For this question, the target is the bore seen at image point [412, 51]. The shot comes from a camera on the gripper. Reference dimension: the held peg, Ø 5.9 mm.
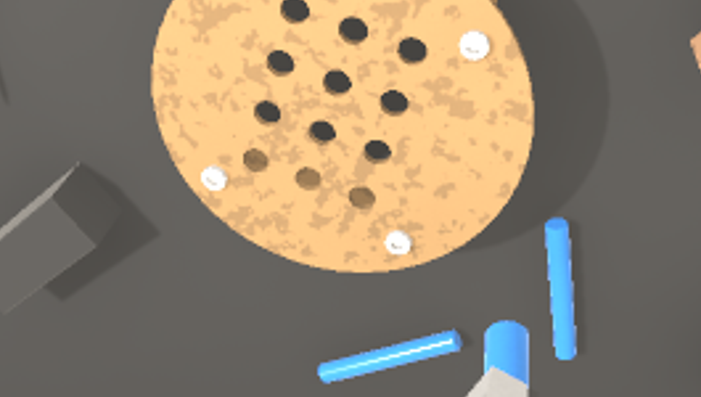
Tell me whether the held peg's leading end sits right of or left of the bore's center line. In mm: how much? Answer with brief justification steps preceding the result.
Tip at (507, 333), bore at (412, 51)
Gap along the axis ≈ 74.7 mm
Pushed straight in, it lands at (531, 90)
Its miss has a component of 125.2 px right
Scale that way ≈ 4.89 px/mm
Offset = 125.2 / 4.89 = 25.6 mm
Answer: Right, 25.6 mm
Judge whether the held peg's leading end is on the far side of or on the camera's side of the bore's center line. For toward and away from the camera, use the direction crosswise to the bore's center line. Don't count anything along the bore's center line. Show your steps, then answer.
Tip at (507, 333), bore at (412, 51)
Gap along the axis ≈ 74.7 mm
Pushed straight in, it lands at (531, 90)
Its miss has a component of 10.3 px away from the camera
Scale that way ≈ 4.4 px/mm
Offset = 10.3 / 4.4 = 2.3 mm
Answer: Far side
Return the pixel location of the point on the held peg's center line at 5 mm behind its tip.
(506, 361)
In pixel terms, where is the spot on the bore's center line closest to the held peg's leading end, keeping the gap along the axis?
(324, 277)
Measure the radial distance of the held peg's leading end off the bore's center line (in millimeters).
25.7 mm
